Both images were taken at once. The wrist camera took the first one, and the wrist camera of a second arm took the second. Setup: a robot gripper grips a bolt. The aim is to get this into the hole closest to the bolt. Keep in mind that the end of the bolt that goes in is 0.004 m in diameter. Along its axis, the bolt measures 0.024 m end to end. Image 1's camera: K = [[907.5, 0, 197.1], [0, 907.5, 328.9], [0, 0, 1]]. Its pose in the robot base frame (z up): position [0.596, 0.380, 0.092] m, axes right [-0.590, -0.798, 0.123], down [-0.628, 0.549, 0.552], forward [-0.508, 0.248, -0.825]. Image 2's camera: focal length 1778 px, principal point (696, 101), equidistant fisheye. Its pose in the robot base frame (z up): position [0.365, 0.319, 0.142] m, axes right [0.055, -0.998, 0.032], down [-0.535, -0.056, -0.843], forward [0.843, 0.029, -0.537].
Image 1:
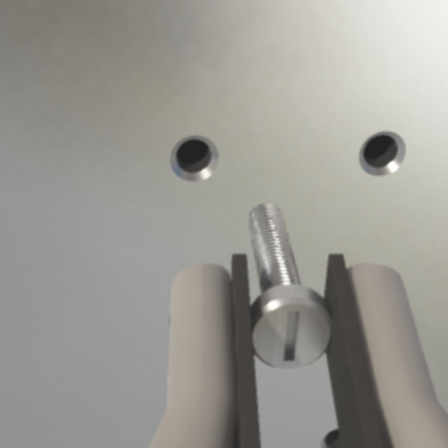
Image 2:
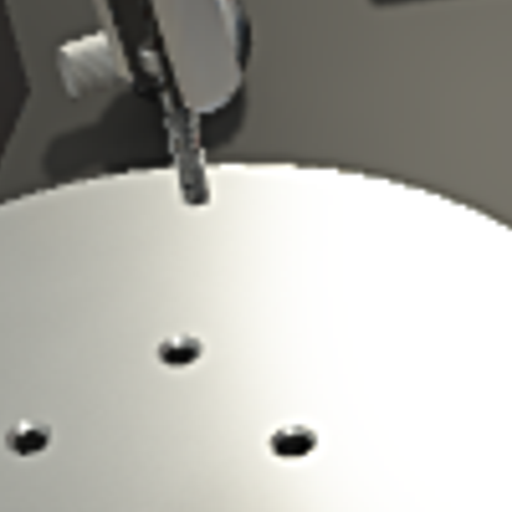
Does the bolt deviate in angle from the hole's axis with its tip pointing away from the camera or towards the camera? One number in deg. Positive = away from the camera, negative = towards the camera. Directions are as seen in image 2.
-5

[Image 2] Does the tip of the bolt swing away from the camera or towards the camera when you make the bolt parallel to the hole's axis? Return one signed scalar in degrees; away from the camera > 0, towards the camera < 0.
5

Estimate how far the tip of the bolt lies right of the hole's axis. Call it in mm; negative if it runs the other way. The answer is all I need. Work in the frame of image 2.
5.9

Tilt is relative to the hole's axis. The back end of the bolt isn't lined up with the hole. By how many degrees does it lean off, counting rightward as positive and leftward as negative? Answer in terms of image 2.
-2°

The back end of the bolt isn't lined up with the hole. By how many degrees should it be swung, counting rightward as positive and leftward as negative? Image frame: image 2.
+2°

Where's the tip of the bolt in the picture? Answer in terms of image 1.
(265, 218)

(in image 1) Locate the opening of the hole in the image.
(194, 158)

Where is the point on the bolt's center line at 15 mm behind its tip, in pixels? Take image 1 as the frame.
(280, 287)

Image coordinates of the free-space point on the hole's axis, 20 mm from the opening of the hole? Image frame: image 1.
(214, 226)

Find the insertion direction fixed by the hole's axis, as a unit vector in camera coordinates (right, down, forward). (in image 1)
[-0.12, -0.55, 0.82]

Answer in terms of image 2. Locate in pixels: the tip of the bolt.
(196, 200)

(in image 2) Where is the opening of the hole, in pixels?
(179, 351)

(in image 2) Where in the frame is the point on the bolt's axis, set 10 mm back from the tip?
(184, 135)

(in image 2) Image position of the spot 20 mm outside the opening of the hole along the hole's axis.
(159, 239)

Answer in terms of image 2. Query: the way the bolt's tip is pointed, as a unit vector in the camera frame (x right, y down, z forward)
[0.03, 0.88, 0.48]

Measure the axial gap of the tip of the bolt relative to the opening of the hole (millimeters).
26.7

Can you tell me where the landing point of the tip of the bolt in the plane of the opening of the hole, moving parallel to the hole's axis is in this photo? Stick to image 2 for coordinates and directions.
(221, 352)

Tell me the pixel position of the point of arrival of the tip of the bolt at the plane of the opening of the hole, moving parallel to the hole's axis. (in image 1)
(228, 128)

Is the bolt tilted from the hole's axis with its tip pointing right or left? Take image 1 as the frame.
Right

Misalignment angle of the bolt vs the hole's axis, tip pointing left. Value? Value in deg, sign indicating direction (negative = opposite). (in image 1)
-5
